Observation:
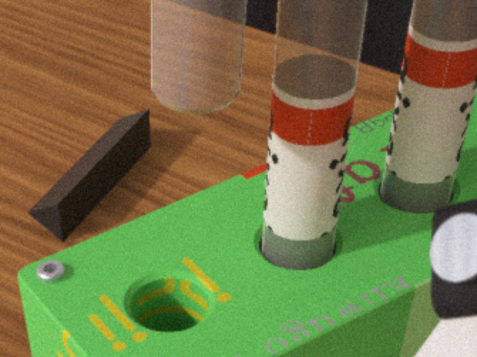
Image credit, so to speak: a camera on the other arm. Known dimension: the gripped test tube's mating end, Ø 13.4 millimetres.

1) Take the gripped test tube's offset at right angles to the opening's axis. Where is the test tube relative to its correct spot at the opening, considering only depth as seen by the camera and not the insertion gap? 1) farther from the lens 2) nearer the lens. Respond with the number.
1

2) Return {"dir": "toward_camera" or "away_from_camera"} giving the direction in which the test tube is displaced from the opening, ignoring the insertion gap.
{"dir": "away_from_camera"}

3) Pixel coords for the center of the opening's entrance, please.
[169, 300]

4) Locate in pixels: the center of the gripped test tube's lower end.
[195, 92]

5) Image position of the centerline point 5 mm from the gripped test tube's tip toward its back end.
[196, 60]

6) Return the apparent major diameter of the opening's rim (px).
80 px

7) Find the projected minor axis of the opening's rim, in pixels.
54 px

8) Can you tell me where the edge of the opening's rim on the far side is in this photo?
[169, 273]

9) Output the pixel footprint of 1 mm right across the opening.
5.6

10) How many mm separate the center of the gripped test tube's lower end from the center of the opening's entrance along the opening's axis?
38.1 mm

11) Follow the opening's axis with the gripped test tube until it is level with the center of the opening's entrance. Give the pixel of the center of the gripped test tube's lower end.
[195, 288]

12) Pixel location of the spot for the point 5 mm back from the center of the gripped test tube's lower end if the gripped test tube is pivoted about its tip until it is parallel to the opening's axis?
[195, 60]
